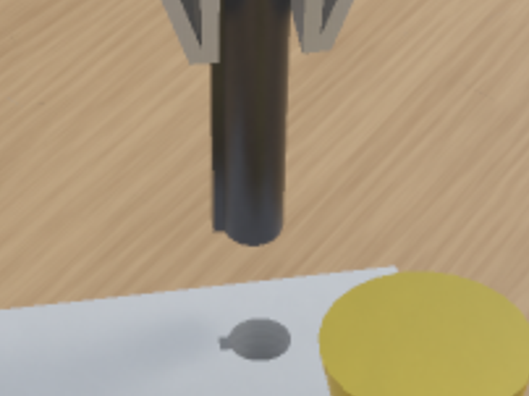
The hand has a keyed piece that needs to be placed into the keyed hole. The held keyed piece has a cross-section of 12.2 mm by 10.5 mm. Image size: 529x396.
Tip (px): (252, 222)
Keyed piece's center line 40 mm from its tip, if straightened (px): (247, 22)
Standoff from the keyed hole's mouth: 26 mm
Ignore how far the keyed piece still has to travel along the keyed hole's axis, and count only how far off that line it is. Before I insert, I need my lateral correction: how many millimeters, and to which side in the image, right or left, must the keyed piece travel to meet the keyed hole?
1 mm, right
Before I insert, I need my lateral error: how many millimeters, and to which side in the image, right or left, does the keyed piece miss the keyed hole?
1 mm, left
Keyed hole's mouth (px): (259, 339)
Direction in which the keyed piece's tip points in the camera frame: [0.04, 0.69, 0.72]
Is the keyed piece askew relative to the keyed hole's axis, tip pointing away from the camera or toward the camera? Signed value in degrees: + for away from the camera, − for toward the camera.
11
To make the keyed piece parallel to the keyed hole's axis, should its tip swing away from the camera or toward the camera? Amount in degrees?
Toward, 11°
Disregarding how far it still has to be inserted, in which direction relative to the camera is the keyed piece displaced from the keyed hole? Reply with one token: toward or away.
away
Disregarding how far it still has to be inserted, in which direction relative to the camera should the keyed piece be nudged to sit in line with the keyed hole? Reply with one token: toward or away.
toward
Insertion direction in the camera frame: [0.06, 0.82, 0.58]
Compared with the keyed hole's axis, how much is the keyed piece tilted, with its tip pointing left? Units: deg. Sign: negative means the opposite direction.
1
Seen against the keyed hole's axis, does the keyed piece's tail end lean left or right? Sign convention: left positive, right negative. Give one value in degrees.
-1
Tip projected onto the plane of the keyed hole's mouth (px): (255, 334)
